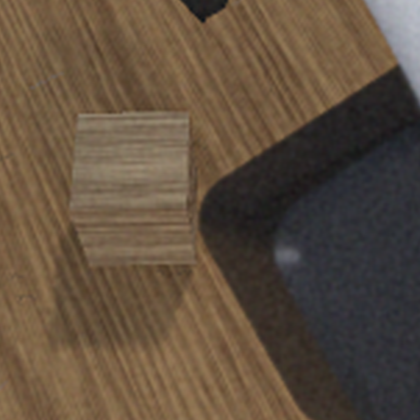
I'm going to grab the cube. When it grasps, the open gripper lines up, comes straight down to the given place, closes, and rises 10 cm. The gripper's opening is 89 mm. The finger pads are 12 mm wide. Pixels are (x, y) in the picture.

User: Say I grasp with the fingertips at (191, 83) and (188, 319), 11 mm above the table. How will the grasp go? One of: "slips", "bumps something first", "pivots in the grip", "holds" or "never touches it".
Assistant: holds
